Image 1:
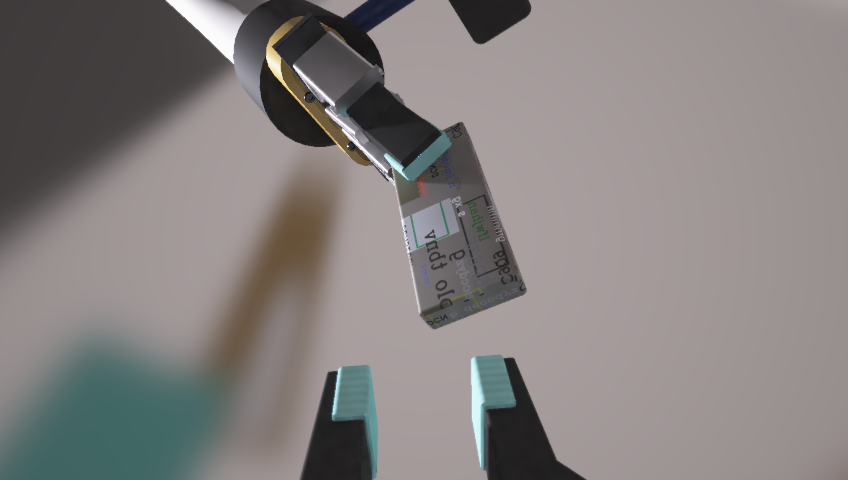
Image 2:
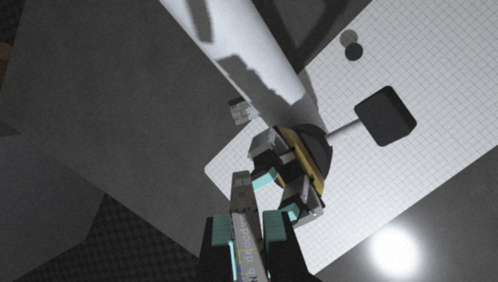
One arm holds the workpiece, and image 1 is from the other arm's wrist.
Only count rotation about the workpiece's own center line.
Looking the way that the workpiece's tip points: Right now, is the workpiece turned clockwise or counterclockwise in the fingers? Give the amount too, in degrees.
5° counterclockwise
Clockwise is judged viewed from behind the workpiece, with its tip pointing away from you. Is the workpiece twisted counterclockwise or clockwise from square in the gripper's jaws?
Counterclockwise
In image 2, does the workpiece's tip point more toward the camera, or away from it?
Away
